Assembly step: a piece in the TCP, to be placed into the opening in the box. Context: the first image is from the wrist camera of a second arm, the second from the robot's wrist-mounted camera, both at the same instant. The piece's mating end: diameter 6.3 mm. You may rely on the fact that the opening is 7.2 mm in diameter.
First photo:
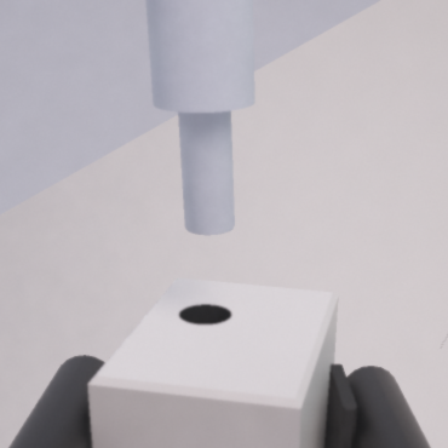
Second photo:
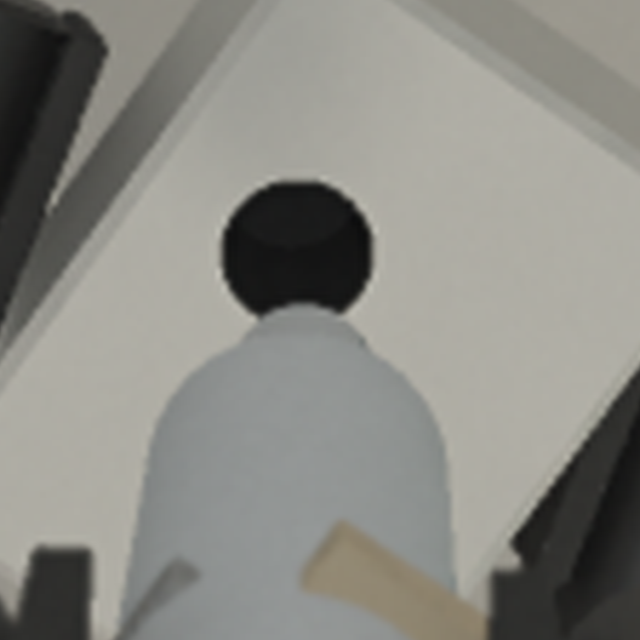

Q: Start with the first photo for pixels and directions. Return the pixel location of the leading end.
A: [209, 227]
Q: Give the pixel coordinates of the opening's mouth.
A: [205, 314]
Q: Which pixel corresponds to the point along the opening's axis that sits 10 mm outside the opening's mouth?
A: [204, 243]
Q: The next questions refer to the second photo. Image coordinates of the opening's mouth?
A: [297, 254]
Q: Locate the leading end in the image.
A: [302, 374]
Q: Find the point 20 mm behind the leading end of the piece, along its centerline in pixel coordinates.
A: [295, 513]
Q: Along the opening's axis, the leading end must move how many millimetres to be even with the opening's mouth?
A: 12.8 mm
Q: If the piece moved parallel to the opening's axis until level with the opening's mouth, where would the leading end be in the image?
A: [297, 297]
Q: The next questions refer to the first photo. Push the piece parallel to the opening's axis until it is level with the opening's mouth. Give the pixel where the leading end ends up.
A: [210, 320]
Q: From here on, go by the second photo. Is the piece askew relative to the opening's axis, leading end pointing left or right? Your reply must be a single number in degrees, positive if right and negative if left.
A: 2.0
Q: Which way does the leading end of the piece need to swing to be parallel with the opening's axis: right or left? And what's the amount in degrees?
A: 2.0° left
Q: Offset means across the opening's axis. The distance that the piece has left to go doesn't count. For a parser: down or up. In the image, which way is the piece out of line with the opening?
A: down
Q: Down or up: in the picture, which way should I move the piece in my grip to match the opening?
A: up
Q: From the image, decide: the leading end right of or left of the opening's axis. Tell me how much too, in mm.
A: 0.0 mm
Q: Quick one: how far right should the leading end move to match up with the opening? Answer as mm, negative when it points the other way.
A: 0.0
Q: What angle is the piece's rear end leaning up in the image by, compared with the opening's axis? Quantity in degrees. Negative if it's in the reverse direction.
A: 0.5
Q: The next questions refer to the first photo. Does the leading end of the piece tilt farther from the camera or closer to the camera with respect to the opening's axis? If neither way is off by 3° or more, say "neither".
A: neither
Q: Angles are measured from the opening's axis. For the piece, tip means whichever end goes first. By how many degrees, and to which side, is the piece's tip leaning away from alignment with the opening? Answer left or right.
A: 2.0 degrees, right
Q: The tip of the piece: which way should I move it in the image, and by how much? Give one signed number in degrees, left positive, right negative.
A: 2.0°
